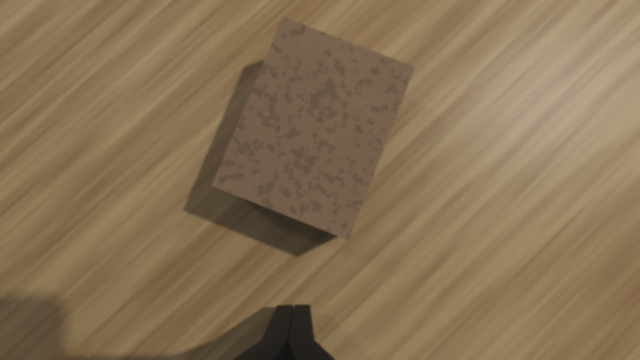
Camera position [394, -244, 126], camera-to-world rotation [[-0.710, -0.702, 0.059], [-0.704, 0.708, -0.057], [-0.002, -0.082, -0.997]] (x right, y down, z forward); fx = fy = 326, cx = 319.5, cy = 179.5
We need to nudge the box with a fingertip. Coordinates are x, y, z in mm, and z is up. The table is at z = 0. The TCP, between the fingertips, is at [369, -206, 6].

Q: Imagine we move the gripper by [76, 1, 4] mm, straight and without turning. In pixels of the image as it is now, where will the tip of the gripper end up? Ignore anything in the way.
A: [140, 181]

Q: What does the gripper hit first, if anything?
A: Nothing
